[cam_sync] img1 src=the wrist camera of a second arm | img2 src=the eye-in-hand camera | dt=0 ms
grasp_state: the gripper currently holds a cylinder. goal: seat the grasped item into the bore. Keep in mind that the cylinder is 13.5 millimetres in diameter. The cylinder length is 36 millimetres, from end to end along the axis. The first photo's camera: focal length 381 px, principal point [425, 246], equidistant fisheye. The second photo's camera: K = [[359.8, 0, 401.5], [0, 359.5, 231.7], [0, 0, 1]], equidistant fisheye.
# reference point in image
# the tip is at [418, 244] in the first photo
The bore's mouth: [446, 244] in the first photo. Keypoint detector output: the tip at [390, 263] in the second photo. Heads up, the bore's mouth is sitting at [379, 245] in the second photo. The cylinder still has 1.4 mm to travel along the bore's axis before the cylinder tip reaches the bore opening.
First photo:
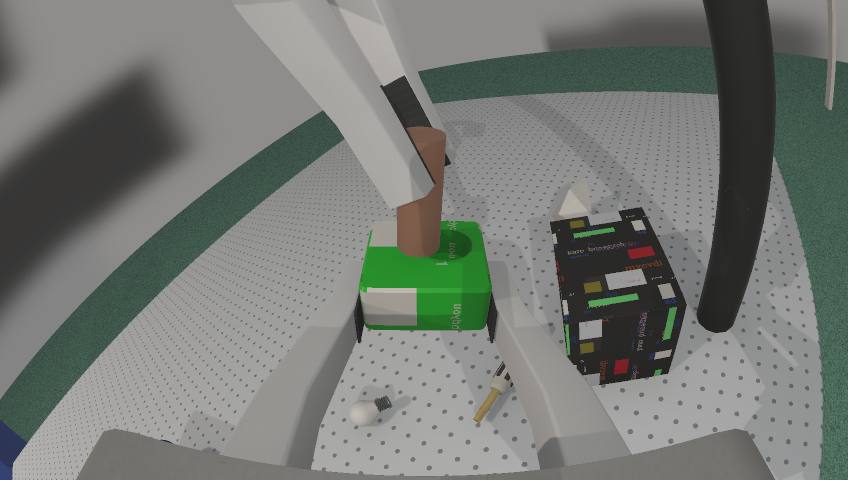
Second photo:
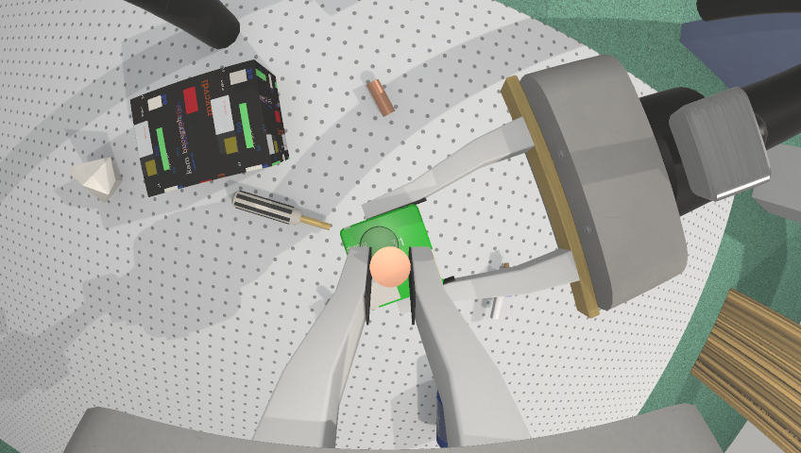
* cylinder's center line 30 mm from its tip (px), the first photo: [420, 156]
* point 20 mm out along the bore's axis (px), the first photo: [448, 189]
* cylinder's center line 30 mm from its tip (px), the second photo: [390, 266]
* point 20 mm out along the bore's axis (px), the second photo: [378, 246]
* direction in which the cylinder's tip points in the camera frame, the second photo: [-0.03, 0.06, 1.00]
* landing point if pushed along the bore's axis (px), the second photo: [390, 263]
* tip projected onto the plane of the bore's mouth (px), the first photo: [418, 247]

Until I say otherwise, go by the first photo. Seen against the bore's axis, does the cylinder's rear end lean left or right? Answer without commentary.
right

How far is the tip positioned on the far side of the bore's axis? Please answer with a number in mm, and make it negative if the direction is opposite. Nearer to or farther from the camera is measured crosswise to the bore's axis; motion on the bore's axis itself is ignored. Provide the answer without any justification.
-2.2

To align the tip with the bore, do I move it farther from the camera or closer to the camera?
farther
